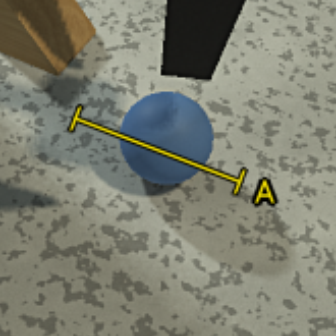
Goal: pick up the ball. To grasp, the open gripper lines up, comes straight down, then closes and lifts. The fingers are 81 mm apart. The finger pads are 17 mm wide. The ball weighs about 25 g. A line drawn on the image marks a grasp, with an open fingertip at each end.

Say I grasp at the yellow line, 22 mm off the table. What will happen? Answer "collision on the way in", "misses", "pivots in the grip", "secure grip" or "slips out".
secure grip
